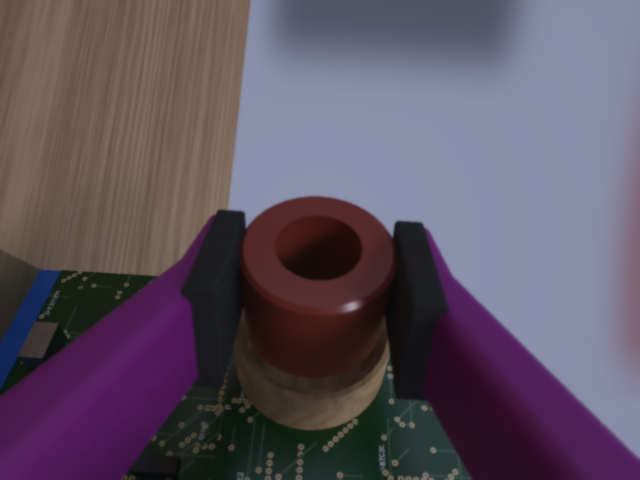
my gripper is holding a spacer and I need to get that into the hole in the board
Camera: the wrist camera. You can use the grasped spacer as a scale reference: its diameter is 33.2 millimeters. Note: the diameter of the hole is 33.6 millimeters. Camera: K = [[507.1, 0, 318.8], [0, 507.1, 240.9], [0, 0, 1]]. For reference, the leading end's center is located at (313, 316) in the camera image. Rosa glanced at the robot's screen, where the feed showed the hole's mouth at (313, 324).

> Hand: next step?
It's lined up and straight, so push it straight in.
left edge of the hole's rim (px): (246, 320)
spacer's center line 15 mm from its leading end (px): (316, 277)
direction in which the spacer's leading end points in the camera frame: [-0.05, 0.68, 0.73]
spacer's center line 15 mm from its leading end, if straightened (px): (315, 277)
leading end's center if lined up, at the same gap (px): (313, 316)
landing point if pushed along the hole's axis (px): (313, 323)
